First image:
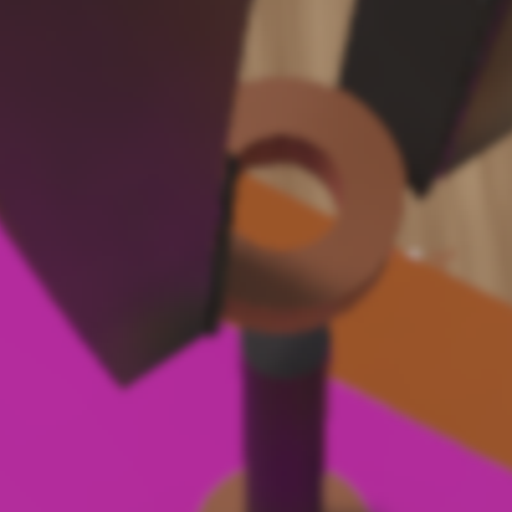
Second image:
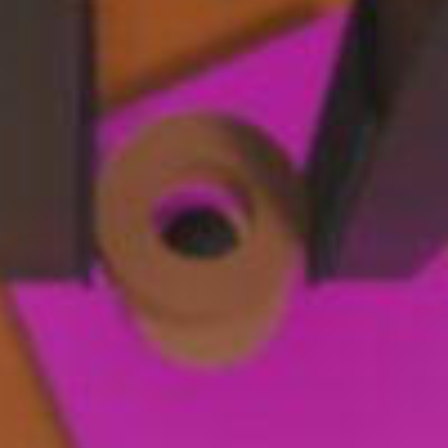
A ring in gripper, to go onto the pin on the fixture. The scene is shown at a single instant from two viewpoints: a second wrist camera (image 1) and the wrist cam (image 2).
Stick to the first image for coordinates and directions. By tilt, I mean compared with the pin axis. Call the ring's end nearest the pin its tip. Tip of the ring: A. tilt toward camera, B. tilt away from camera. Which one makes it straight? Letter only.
A
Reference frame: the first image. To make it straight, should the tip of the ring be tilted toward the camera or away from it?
The tip should be tilted 15° toward the camera.
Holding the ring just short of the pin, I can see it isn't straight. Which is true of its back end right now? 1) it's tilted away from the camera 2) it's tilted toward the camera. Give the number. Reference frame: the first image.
2
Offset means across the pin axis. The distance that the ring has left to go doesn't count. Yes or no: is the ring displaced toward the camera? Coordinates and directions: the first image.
No
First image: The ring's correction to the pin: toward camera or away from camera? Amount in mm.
Toward camera, 1 mm.
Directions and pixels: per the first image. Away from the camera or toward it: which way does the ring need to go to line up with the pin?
toward
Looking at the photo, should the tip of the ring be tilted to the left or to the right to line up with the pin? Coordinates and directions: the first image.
To the right.
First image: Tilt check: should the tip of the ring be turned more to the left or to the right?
right
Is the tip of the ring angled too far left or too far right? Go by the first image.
Too far left
